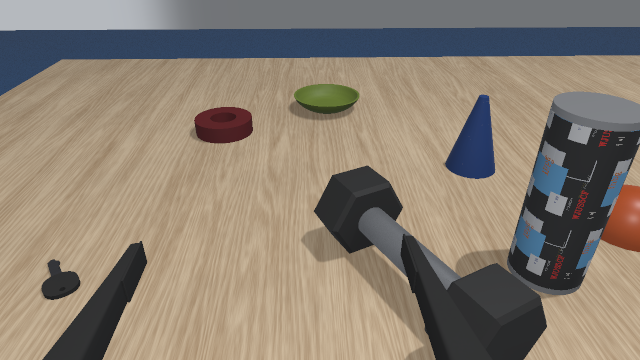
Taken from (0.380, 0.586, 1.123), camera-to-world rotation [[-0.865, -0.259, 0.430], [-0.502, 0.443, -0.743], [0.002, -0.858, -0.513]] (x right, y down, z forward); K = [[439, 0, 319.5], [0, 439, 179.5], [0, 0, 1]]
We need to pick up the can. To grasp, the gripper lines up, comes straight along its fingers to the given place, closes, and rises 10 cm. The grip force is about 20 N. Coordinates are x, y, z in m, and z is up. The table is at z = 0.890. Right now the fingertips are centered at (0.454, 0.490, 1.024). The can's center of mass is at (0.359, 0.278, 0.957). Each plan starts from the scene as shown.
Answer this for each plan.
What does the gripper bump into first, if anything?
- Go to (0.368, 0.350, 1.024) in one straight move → Nothing
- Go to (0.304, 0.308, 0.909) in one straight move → The dumbbell
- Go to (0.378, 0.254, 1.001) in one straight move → The can
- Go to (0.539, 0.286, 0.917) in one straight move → The dumbbell
